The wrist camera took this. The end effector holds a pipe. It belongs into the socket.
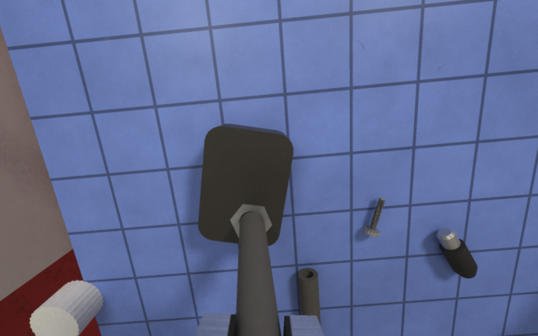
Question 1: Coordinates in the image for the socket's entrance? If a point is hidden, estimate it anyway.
(251, 222)
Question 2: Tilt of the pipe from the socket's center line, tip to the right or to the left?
Left
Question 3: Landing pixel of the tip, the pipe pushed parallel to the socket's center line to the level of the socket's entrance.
(252, 218)
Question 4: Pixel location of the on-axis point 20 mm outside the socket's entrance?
(249, 238)
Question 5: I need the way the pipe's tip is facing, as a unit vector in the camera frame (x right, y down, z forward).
[-0.08, -0.32, 0.94]
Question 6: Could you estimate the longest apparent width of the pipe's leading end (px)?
25
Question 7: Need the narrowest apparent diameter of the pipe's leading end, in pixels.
22
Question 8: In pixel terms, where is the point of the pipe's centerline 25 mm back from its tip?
(253, 247)
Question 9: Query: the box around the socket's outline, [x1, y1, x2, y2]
[239, 211, 263, 233]
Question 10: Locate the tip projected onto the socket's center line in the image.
(250, 226)
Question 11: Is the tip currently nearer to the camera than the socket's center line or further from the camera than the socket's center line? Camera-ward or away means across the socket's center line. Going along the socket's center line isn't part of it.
Nearer
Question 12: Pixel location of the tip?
(252, 222)
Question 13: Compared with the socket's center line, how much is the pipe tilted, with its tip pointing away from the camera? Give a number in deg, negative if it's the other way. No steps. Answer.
-4
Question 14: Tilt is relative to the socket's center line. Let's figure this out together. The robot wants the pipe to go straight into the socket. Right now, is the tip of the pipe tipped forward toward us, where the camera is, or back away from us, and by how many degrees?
Forward toward us, 4 degrees.
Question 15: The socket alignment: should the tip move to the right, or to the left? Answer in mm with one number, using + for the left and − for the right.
0.6
